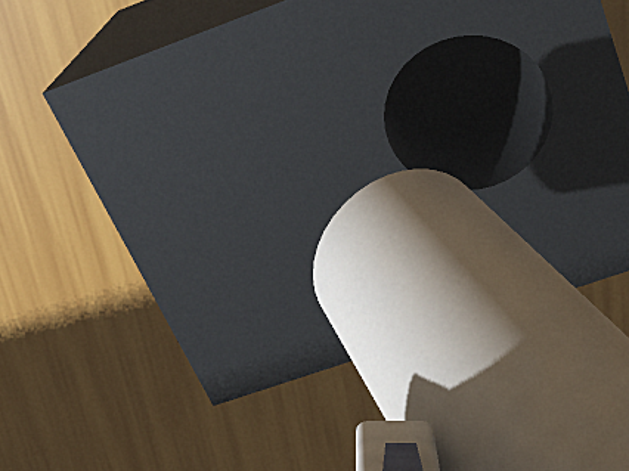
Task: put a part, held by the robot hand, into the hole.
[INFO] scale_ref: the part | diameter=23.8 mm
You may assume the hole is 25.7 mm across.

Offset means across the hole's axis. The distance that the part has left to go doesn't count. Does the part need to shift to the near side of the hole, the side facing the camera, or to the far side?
near

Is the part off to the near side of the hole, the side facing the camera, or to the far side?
far

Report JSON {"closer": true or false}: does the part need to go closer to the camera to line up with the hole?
{"closer": true}

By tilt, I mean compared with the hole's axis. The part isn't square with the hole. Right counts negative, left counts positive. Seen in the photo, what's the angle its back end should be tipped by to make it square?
20.5°

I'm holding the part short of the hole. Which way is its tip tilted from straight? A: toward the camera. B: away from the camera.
A

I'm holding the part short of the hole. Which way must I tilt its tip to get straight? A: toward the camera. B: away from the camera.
B

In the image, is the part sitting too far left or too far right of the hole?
Left

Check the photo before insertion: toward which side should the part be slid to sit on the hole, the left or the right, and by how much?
The right, 13.3 mm

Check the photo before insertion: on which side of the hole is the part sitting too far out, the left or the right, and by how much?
The left, 13.3 mm
